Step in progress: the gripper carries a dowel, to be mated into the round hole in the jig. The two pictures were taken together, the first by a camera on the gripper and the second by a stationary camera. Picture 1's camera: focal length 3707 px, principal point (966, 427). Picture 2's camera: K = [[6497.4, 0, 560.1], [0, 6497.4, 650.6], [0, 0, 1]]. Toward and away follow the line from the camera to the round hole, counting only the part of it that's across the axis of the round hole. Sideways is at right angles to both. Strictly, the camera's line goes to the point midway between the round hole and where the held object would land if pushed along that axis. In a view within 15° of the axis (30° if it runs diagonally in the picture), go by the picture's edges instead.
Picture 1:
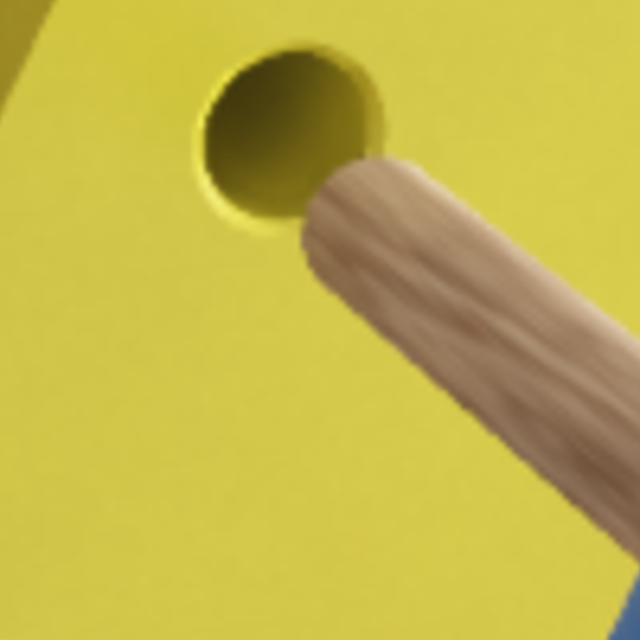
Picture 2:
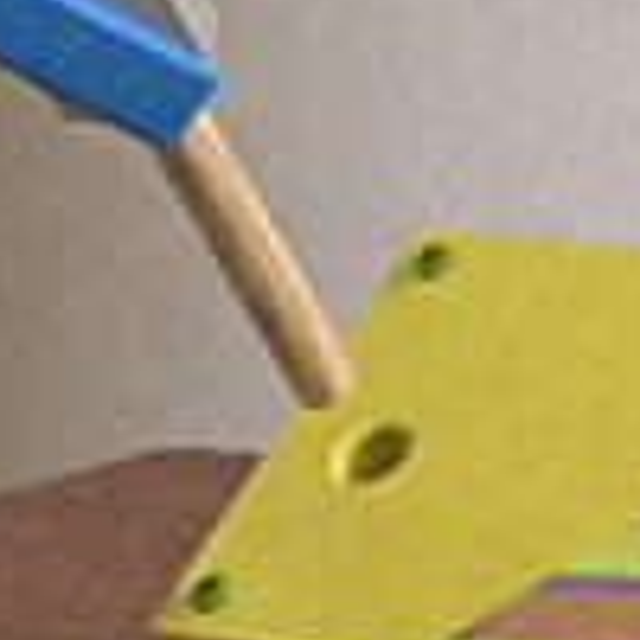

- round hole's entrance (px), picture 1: (291, 140)
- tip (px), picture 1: (372, 228)
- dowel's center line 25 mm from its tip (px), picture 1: (621, 434)
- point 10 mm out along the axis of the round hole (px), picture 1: (375, 209)
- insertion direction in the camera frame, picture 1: [-0.52, -0.37, 0.77]
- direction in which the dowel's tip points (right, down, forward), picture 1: [-0.52, -0.37, 0.77]
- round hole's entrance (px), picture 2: (373, 451)
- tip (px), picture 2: (327, 385)
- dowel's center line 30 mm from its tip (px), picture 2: (208, 183)
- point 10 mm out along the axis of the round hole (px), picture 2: (335, 386)
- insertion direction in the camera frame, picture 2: [0.38, 0.67, 0.64]
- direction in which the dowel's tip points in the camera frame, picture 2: [0.38, 0.67, 0.64]
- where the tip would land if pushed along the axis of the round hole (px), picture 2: (368, 456)
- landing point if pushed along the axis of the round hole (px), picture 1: (280, 152)

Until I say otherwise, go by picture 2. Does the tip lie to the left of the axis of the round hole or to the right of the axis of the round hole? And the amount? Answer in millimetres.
left, 1 mm

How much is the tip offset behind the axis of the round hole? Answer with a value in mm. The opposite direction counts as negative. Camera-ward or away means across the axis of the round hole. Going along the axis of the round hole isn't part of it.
0

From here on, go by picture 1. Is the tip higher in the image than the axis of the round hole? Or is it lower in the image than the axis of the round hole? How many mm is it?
0 mm
